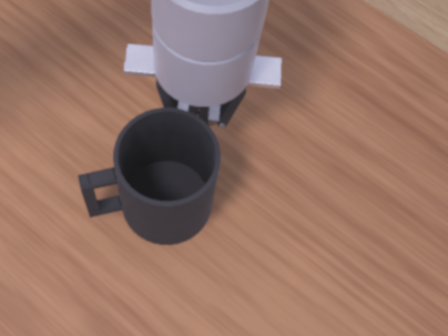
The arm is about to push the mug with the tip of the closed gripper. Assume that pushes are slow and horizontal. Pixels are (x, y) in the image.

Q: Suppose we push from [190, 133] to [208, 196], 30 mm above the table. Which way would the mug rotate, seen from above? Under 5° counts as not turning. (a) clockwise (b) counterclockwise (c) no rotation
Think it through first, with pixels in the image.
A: In the image, it goes mostly down.
The center of mass is at [159, 184]. Projected to the push's height, it's at [159, 190].
The push's line passes right of the center of mass.
Pushing down, right of the center of mass, turns it clockwise.
Answer: a
